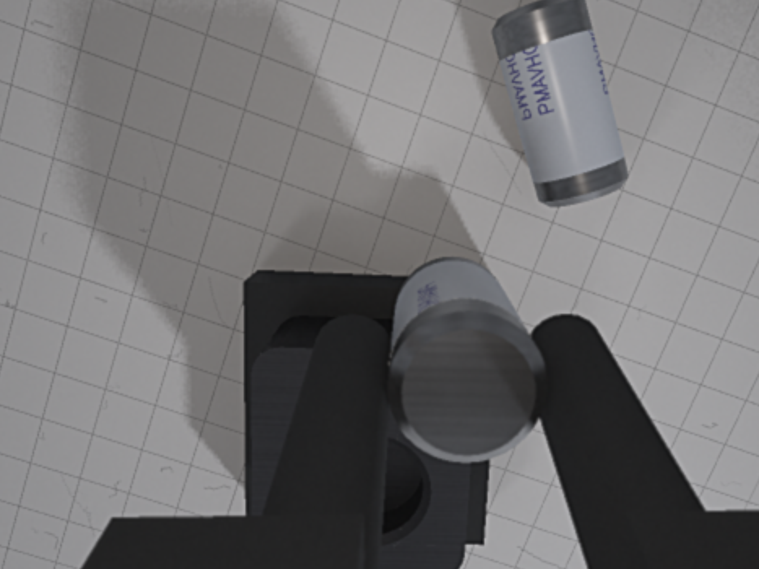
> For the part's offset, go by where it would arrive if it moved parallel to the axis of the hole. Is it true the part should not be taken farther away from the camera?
No
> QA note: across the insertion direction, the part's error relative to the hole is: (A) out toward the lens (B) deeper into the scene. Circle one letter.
A
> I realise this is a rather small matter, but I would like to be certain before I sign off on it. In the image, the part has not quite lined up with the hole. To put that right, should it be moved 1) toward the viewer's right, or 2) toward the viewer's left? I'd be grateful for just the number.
2
